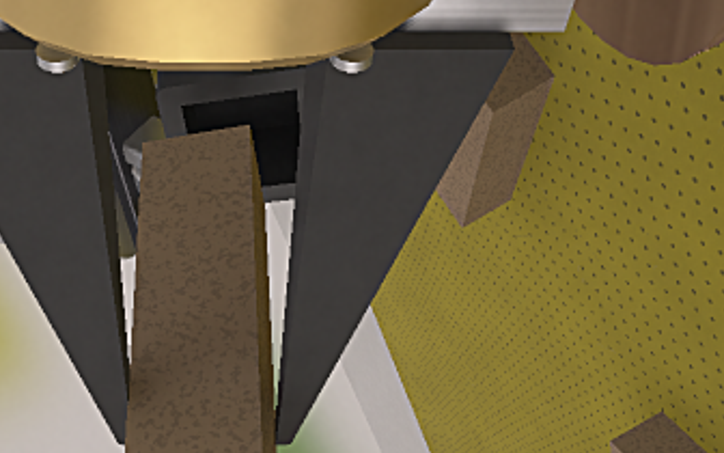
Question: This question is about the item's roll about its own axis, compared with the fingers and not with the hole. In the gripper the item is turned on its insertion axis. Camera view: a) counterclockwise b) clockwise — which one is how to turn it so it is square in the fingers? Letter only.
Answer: b
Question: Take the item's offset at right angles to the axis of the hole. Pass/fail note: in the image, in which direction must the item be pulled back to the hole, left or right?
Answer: Right
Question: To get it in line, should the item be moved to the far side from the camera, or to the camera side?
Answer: To the far side from the camera, 7.5 mm.
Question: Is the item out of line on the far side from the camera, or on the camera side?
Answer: On the camera side, 7.5 mm.
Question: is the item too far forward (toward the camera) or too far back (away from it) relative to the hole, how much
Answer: too far forward, 7.5 mm
